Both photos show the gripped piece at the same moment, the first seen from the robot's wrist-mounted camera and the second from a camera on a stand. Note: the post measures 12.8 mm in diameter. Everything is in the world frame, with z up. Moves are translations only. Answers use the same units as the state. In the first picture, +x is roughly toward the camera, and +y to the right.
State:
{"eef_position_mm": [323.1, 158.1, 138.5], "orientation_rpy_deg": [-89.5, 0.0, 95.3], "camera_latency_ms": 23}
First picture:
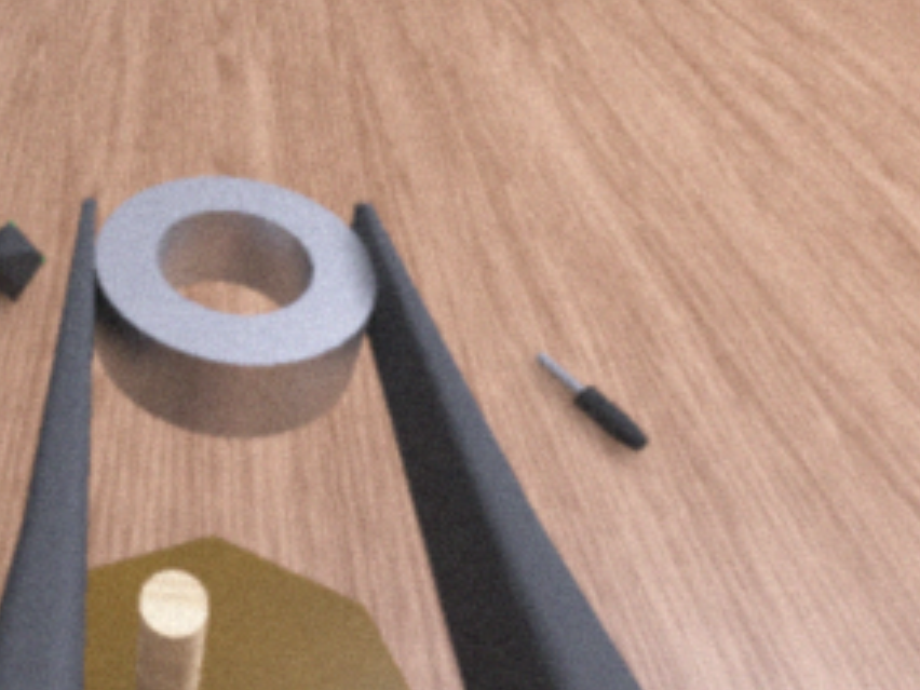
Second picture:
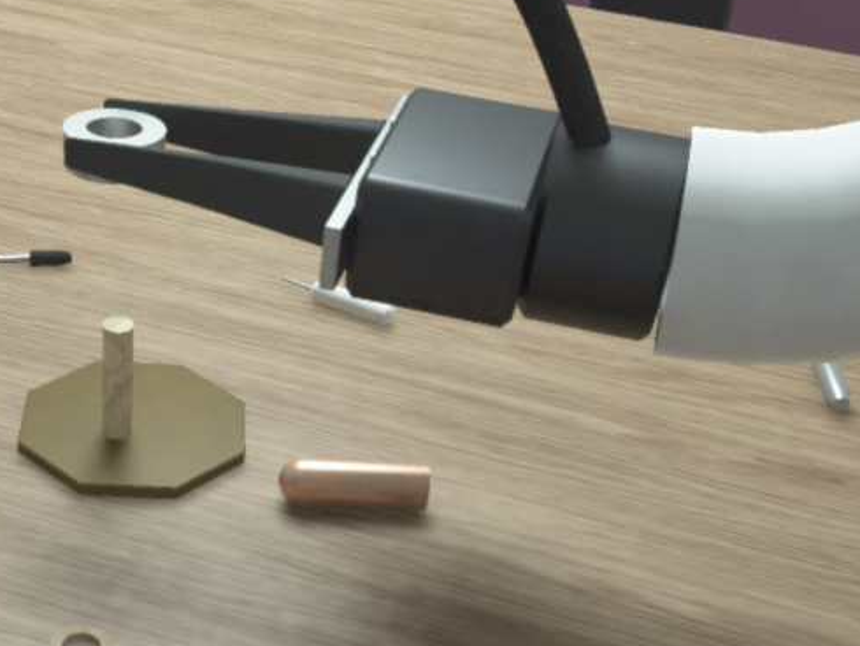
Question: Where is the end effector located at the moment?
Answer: [323.1, 158.1, 138.5]
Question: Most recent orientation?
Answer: [-89.5, 0.0, 95.3]
